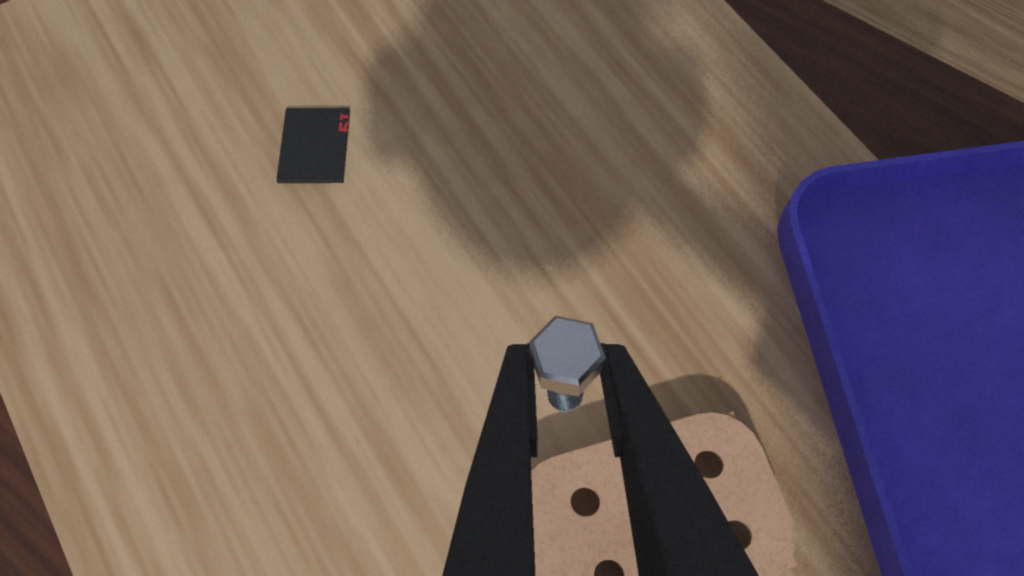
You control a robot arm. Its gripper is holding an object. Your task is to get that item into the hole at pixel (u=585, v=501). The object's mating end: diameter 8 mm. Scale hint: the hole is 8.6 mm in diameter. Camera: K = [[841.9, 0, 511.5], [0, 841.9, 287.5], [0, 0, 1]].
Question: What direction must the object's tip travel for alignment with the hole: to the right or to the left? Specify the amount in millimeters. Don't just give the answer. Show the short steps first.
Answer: Lower end at (565, 394), hole at (585, 501)
Gap along the axis ≈ 71.2 mm
Pushed straight in, it lands at (553, 466)
Its miss has a component of 31.0 px to the left
Scale that way ≈ 3.44 px/mm
Offset = 31.0 / 3.44 = 9.0 mm
Final answer: 9.0 mm right

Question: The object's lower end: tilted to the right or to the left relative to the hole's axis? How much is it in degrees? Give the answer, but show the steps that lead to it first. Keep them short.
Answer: Lower end at (565, 394)
20 mm back along its center line: (566, 365)
If it were straight, that would be at (570, 364)
The difference has a component of 3.7 px to the left
At about 5.15 px/mm, that's 3.7 / 5.15 = 0.7 mm
Its tail end leans asin(0.7 / 20) = 2° that way, so its lower end points to the right
Final answer: 2 degrees right

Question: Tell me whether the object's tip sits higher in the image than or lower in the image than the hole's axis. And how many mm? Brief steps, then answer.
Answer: Lower end at (565, 394), hole at (585, 501)
Gap along the axis ≈ 71.2 mm
Pushed straight in, it lands at (553, 466)
Its miss has a component of 34.8 px toward the top of the picture
Scale that way ≈ 3.47 px/mm
Offset = 34.8 / 3.47 = 10.0 mm
Final answer: 10.0 mm higher

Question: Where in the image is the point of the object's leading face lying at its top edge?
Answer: (564, 377)

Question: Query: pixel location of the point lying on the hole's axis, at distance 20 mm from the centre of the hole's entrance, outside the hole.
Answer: (590, 487)

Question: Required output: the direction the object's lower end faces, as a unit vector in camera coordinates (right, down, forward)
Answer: [0.05, 0.40, 0.91]
